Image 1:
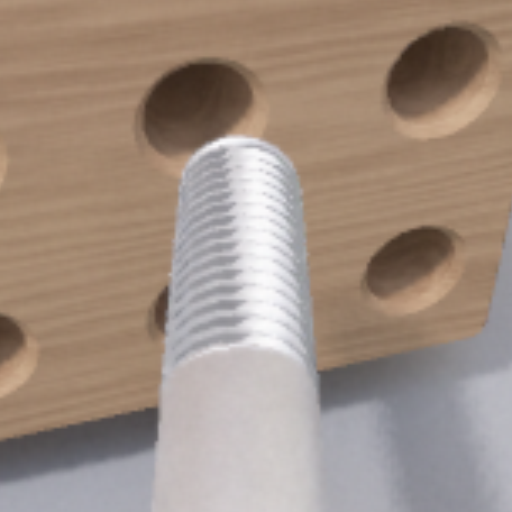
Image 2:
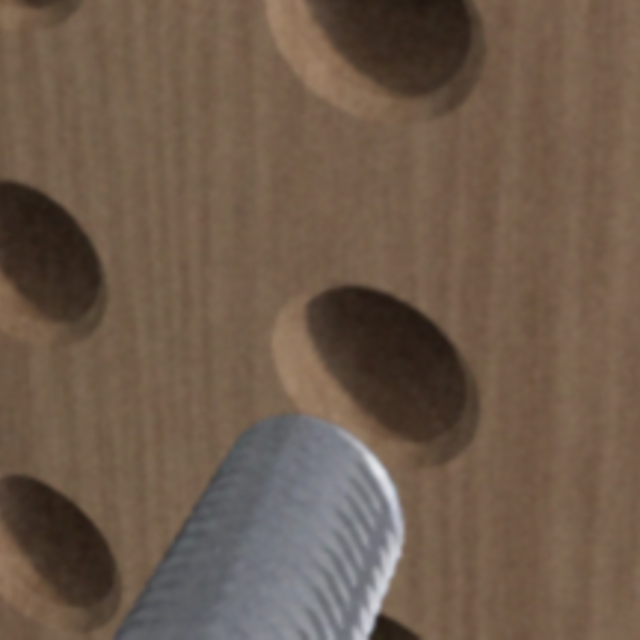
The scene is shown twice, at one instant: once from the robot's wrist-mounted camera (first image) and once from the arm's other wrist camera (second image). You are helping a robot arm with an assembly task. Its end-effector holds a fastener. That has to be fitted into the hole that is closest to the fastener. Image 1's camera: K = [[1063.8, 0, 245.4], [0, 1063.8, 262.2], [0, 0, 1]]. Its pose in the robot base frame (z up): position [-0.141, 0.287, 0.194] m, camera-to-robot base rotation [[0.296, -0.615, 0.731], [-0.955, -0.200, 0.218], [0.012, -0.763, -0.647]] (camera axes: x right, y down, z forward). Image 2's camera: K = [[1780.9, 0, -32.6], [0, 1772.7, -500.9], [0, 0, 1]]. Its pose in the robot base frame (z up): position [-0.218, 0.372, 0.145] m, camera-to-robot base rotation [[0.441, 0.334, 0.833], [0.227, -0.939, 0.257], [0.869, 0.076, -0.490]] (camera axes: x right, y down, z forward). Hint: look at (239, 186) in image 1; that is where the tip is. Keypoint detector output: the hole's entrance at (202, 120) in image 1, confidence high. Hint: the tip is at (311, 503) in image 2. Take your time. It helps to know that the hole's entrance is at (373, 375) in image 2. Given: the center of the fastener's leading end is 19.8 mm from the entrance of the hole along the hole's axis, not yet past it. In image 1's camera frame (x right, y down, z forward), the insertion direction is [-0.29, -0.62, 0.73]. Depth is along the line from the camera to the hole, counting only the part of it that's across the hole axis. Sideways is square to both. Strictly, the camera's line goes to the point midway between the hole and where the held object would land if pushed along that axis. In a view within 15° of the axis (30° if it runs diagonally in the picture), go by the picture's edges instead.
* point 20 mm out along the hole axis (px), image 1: (235, 185)
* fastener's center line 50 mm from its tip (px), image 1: (239, 399)
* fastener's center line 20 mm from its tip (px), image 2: (261, 603)
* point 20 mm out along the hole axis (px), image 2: (316, 500)
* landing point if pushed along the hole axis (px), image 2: (368, 380)
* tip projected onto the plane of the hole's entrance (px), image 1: (207, 122)
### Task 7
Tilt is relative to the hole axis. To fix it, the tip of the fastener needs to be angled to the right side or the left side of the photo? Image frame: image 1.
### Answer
It needs to be angled to the left side.
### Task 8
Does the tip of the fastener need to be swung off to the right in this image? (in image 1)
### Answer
No.
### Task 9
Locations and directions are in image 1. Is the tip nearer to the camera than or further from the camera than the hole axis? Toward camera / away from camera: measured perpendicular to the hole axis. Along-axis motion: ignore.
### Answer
further
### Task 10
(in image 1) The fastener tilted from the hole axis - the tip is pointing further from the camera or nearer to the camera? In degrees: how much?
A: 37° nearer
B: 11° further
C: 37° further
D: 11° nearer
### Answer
B
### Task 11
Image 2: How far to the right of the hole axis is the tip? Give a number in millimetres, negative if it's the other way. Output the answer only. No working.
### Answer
-0.3
